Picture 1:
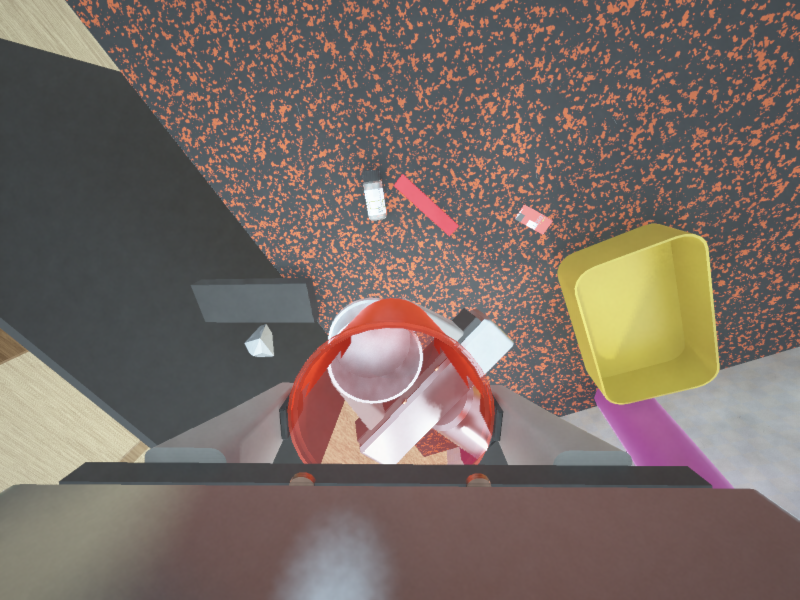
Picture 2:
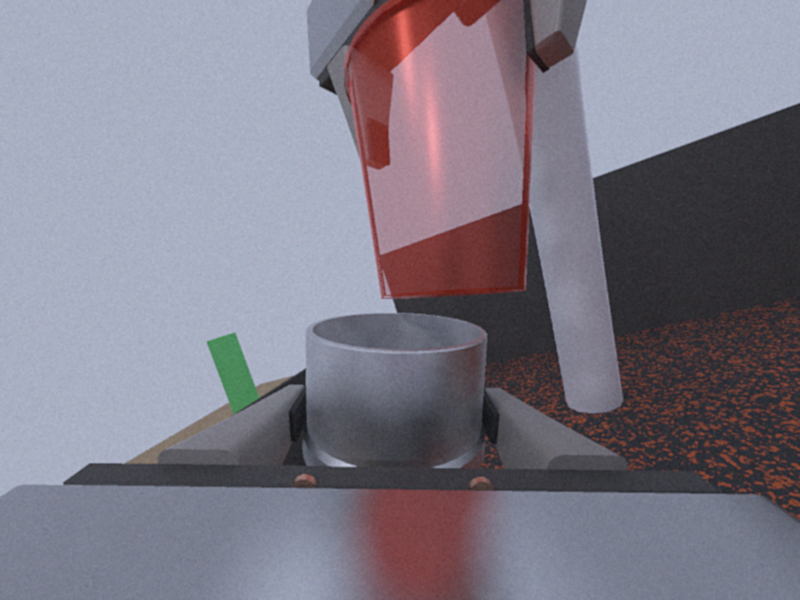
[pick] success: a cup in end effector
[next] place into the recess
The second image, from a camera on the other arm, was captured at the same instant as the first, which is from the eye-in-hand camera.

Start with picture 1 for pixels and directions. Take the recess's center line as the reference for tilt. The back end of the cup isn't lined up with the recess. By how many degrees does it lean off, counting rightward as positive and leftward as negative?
-8°
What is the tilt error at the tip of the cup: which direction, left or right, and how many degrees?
Right, 8°
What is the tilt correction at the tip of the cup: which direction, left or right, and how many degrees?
Left, 8°
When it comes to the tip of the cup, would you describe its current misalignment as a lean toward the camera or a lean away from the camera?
Away
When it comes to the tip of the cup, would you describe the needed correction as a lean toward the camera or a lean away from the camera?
Toward
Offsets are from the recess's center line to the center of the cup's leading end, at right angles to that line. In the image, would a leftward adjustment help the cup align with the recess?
Yes
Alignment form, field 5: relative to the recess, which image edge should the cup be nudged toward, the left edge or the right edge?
Left edge
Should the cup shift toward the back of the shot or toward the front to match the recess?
Toward the back
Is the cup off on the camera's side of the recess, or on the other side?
the camera's side
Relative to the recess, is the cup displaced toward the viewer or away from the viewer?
Toward the viewer
